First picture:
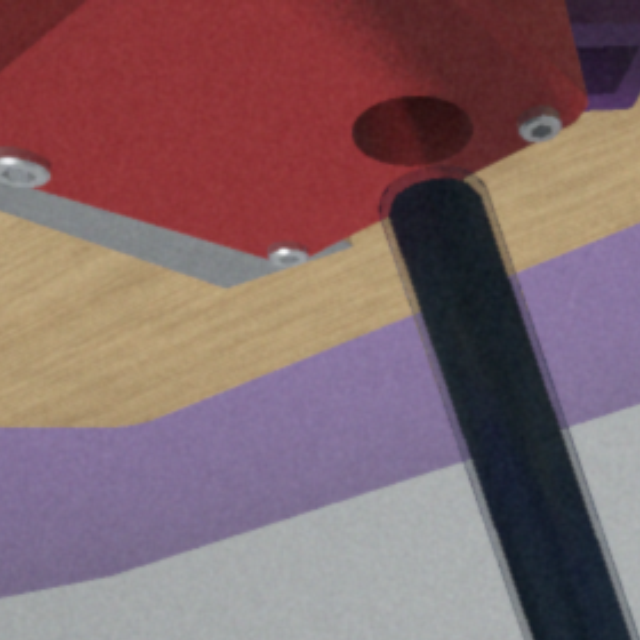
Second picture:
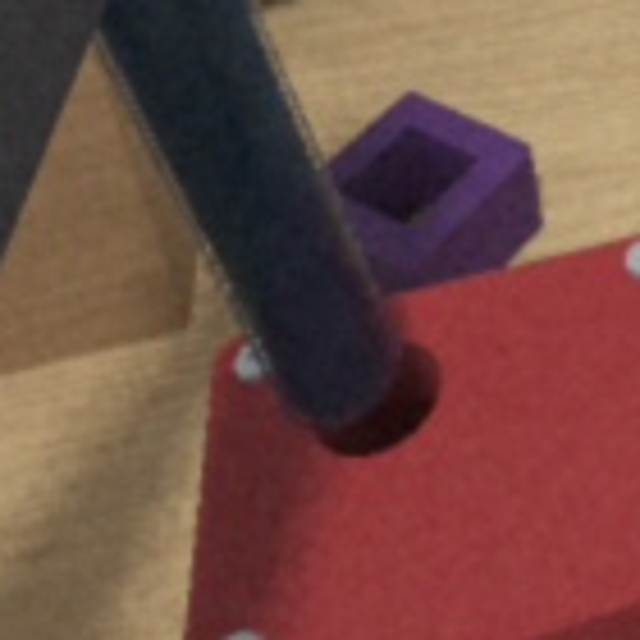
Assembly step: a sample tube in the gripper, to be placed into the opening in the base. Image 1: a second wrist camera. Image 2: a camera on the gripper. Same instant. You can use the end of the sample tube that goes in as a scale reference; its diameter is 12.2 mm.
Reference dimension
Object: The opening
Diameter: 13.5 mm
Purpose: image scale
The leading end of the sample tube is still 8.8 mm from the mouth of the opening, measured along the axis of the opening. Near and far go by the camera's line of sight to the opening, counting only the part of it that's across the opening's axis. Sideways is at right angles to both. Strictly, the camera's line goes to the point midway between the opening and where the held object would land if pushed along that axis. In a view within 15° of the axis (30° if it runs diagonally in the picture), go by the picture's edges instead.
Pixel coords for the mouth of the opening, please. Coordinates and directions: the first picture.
(414,133)

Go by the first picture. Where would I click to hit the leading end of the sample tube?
(431,195)

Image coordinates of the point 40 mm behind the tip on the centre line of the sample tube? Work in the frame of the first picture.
(548,538)

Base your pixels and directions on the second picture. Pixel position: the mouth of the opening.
(377,396)

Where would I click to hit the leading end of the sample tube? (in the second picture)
(343,377)

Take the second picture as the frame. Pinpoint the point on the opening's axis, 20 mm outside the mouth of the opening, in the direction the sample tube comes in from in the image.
(345,290)

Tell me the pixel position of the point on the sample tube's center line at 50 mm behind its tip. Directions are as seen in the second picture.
(192,55)

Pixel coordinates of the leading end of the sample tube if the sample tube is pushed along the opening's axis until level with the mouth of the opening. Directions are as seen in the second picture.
(358,422)

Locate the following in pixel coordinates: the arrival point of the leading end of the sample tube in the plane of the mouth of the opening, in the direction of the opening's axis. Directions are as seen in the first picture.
(412,116)

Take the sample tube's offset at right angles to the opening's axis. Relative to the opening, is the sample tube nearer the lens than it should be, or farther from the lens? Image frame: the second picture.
Nearer

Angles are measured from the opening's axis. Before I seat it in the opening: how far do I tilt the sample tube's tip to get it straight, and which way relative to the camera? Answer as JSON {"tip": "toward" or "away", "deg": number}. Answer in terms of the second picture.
{"tip": "away", "deg": 3.3}

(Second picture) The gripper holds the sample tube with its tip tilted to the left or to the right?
The tip is tilted to the right.

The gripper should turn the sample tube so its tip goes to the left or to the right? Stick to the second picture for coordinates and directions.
So the tip goes to the left.

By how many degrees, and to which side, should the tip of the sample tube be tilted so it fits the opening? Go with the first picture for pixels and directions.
5.1° to the right

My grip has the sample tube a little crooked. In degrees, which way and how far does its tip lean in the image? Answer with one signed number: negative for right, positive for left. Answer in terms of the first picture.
5.1°
